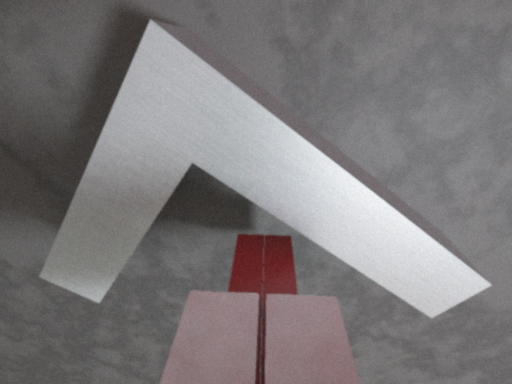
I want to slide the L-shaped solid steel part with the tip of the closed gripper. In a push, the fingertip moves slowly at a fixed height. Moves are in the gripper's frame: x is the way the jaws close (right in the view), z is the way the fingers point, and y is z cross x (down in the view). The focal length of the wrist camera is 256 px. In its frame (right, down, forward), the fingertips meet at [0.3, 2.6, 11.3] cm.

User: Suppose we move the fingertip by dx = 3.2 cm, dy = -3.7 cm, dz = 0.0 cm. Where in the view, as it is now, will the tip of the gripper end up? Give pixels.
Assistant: [352, 176]

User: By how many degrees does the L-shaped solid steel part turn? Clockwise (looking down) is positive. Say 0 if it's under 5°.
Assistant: -22
